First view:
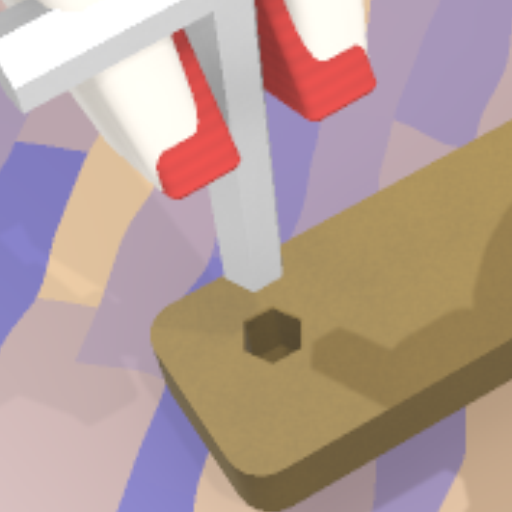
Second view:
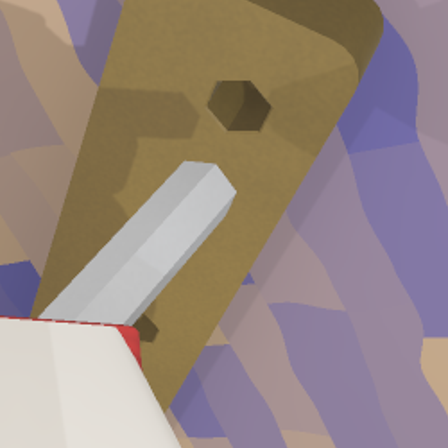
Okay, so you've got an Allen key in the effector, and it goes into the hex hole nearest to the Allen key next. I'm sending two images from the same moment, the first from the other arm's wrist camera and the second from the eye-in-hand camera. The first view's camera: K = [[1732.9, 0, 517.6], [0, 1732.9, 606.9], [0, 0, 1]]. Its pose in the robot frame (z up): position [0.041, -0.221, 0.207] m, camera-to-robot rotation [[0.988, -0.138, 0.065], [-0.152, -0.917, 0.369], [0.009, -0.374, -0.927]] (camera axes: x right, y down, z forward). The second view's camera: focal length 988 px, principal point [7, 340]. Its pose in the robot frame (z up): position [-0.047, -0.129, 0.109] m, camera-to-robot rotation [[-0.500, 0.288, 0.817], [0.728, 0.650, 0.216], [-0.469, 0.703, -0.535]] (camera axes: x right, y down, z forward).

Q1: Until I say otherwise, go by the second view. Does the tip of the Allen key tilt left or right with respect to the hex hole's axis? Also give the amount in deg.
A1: 8.4° right
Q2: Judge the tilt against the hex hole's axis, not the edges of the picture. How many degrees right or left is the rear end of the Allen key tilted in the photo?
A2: 8.4° left.
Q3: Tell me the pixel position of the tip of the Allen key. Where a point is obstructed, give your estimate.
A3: [207, 186]
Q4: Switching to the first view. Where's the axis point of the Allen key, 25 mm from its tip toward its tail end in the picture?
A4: [238, 161]
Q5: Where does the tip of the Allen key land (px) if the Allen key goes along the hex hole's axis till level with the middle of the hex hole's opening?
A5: [267, 324]
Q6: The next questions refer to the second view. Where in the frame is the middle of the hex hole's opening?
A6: [237, 107]
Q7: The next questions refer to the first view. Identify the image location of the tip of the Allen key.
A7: [253, 264]
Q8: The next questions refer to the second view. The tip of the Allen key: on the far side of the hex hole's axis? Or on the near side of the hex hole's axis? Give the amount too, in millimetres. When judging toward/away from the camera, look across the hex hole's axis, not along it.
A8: 0 mm
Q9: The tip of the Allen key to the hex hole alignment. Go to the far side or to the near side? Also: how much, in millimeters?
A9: 0 mm
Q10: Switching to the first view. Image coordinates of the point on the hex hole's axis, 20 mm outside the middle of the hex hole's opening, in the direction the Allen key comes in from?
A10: [251, 247]
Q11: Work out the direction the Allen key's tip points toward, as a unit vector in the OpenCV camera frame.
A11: [-0.08, 0.25, 0.96]
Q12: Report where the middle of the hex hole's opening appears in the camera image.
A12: [272, 334]
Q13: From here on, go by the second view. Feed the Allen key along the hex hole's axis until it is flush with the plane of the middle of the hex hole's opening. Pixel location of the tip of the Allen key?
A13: [248, 114]
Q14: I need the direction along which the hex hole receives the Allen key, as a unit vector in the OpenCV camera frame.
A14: [0.47, -0.70, 0.53]
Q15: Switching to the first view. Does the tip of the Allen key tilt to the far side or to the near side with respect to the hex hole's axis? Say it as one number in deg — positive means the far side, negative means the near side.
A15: 8.0
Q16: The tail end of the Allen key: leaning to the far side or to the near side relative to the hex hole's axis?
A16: near side
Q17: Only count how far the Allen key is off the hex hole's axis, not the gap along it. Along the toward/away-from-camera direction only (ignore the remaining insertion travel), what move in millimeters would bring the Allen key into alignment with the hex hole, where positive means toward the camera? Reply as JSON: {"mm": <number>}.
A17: {"mm": 2}
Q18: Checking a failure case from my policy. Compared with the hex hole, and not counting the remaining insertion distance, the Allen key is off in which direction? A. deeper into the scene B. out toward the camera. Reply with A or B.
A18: A
